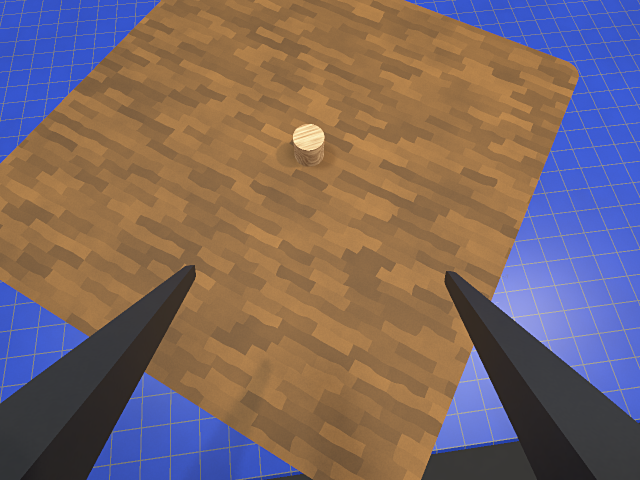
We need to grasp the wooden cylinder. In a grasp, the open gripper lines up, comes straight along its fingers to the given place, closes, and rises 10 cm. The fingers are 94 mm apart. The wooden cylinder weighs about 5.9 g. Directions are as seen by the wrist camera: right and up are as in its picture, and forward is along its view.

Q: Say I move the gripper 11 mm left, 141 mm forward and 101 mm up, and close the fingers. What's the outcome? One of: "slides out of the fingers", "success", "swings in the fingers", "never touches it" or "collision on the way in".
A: never touches it
